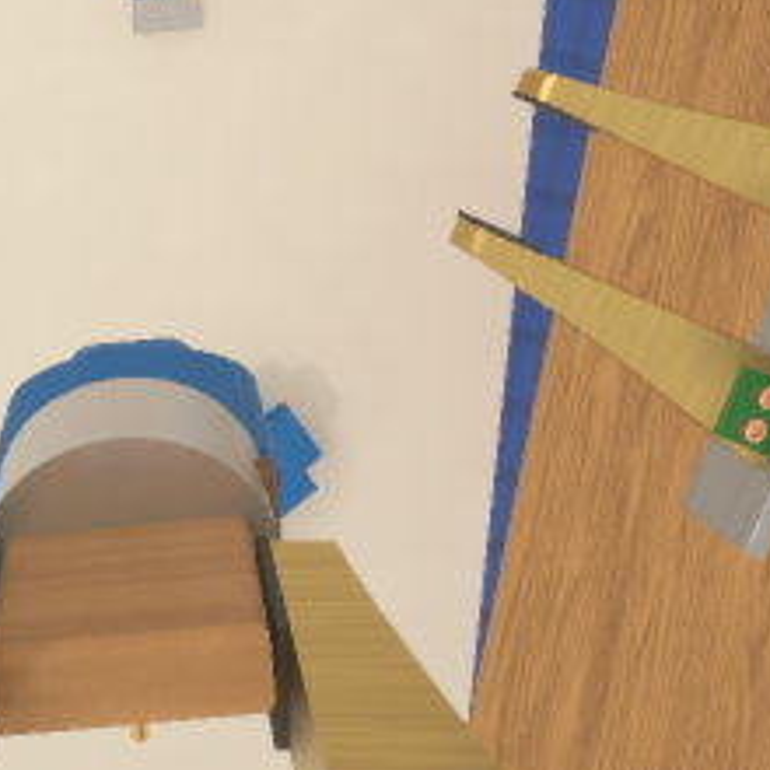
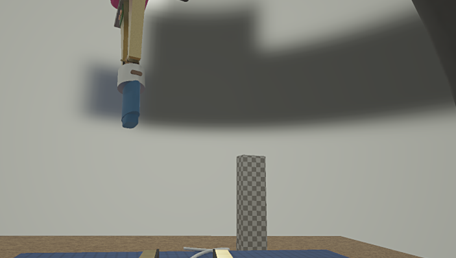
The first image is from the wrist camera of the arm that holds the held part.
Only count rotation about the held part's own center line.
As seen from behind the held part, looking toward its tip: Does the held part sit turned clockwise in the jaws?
no

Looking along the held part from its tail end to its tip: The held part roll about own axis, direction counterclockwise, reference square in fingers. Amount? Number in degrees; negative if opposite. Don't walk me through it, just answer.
+6

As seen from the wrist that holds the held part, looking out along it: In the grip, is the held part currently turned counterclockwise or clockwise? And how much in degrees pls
6° counterclockwise

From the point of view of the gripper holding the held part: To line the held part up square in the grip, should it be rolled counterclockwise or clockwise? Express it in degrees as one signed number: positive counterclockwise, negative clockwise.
-6
